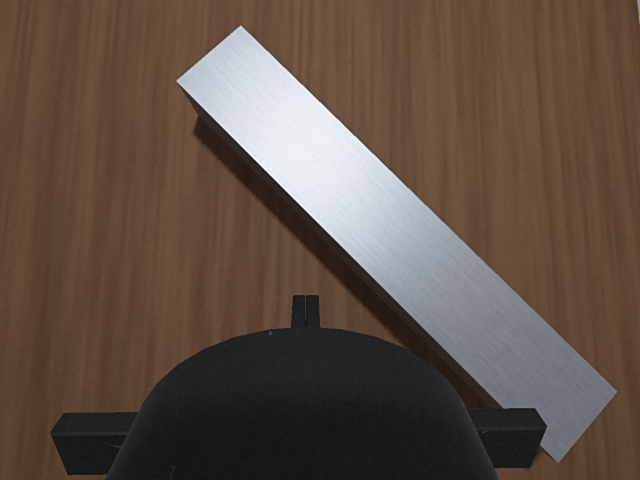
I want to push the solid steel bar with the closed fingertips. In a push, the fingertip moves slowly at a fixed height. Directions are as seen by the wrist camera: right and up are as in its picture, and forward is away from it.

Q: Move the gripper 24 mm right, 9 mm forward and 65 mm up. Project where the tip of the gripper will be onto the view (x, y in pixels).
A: (366, 139)

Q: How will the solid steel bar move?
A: It slides, and turns clockwise by about 25° (seen from above).
